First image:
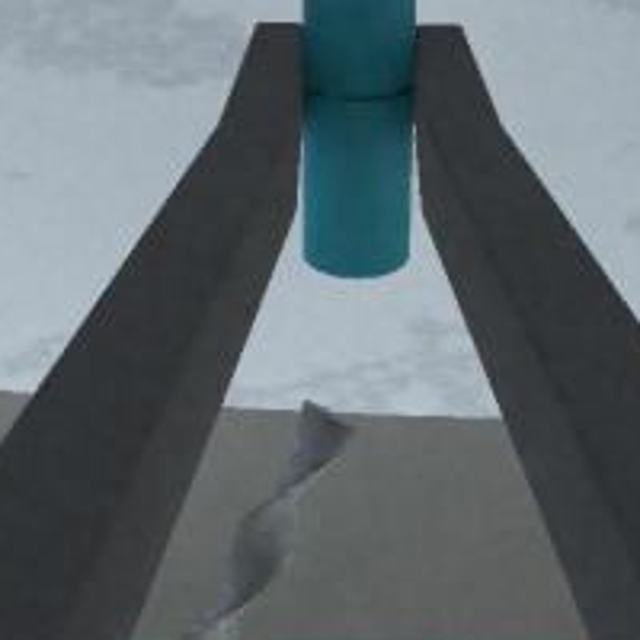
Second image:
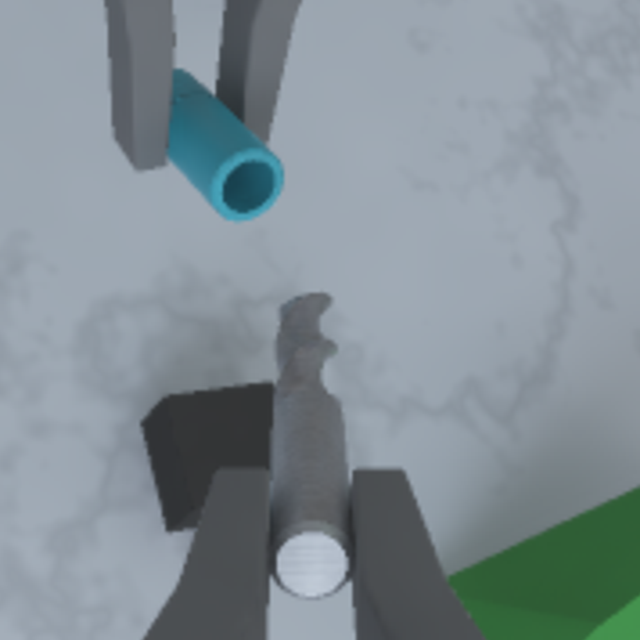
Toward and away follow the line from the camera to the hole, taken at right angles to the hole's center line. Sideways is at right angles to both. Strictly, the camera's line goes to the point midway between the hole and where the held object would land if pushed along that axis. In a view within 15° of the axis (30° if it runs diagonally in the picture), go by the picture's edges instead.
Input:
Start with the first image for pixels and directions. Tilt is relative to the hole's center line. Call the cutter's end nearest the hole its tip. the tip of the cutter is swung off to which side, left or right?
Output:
right

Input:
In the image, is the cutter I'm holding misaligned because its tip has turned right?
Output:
Yes

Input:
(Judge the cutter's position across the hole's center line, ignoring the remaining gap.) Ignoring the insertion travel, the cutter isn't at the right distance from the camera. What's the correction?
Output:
Bring it closer to the camera.

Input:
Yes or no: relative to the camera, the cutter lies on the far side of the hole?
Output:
Yes

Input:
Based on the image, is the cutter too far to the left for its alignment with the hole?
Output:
Yes

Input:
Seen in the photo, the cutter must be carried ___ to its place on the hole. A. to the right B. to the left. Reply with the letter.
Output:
A

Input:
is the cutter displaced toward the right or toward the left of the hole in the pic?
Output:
toward the left

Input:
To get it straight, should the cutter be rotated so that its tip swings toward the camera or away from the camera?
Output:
Toward the camera
